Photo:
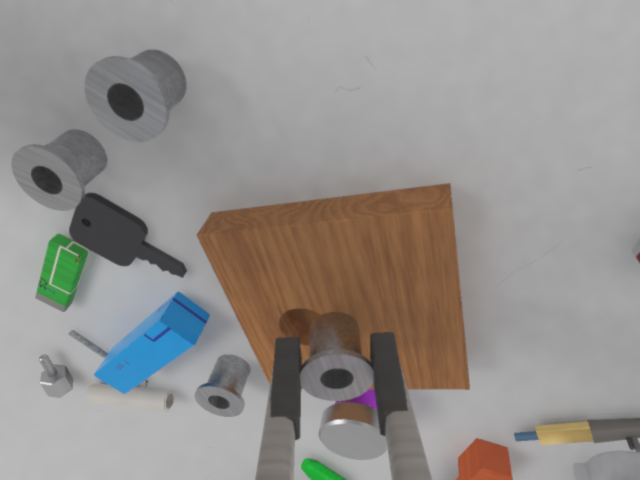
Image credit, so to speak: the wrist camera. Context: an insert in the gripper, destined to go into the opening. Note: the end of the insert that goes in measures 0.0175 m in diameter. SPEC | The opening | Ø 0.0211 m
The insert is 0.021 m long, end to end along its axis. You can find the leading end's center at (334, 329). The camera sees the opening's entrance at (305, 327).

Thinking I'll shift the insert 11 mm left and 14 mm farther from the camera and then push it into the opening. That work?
Not yet. Tilt the insert's back end 11° left and 3° farther from the camera, pivoting on its leading end. Then make that move, and push it straight in.
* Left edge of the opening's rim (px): (278, 321)
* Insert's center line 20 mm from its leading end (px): (336, 377)
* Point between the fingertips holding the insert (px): (335, 346)
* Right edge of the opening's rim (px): (331, 334)
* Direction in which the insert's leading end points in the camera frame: [-0.02, -0.60, 0.80]
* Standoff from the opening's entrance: 10 mm
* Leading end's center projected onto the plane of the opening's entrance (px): (338, 310)
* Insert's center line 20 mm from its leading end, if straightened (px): (324, 376)
